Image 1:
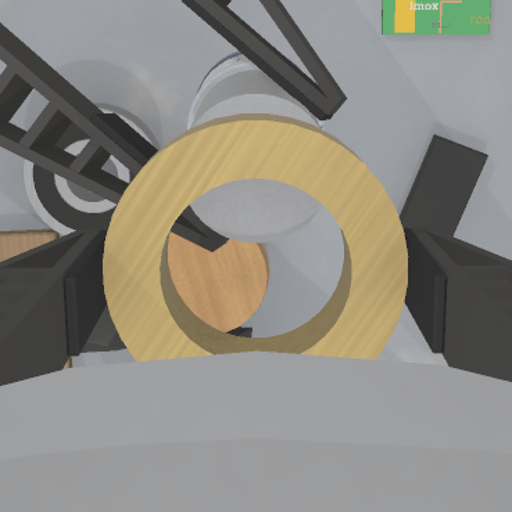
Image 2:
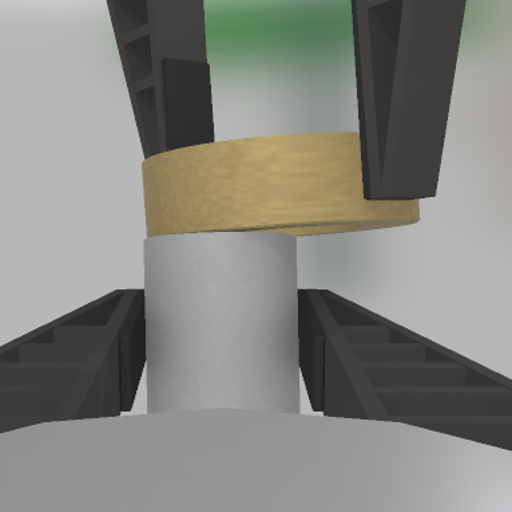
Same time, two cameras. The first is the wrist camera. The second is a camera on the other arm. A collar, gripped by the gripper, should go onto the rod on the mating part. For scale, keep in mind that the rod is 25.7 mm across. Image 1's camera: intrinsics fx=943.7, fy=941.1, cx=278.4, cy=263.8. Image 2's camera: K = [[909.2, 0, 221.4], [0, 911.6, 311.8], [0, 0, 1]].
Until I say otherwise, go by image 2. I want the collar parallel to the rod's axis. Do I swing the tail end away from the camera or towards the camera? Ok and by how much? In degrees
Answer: Away, 2°
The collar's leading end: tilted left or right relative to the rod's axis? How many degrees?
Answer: Right, 3°
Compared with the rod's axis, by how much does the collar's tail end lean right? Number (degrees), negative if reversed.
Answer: -3
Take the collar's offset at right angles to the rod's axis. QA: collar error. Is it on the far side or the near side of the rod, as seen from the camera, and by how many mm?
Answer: Far side, 9 mm
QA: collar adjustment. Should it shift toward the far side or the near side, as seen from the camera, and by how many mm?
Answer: Near side, 9 mm
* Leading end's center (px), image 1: (256, 254)
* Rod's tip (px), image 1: (256, 170)
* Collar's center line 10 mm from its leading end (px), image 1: (256, 268)
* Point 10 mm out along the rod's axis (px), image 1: (256, 182)
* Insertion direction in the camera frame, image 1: [-0.02, -0.30, 0.96]
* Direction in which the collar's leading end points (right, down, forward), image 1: [-0.02, -0.24, 0.97]
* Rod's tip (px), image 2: (219, 238)
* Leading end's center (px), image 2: (282, 232)
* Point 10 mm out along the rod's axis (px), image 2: (218, 179)
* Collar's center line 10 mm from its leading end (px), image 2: (278, 176)
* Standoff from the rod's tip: 2 mm
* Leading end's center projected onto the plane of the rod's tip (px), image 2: (282, 241)
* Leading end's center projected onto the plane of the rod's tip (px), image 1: (256, 251)
